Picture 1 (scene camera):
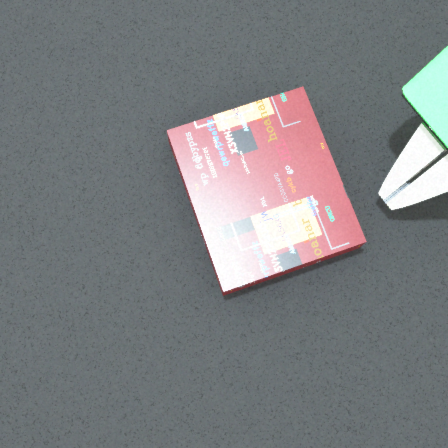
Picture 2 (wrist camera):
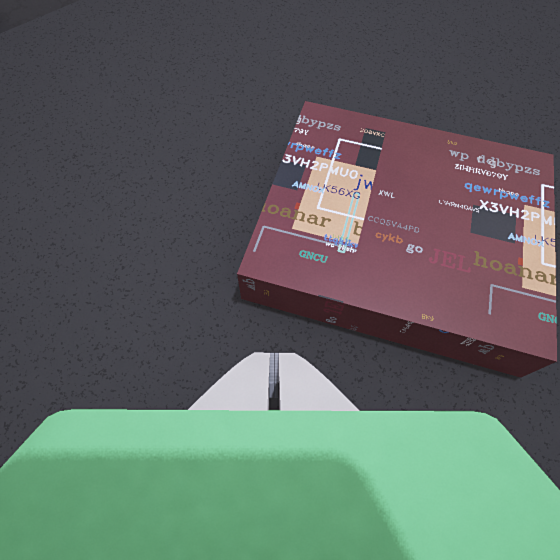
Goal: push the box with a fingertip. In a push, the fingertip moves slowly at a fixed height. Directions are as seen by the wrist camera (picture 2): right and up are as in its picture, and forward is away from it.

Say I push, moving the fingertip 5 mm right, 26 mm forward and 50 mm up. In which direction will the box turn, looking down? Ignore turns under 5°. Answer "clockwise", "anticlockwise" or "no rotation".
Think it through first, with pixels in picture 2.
The push goes from (274, 359) to (287, 234).
In picture 2, it goes mostly up.
The center of mass is at (401, 224). Projected to the push's height, it's at (404, 219).
The push's line passes left of the center of mass.
Pushing up, left of the center of mass, turns it clockwise.
Answer: clockwise
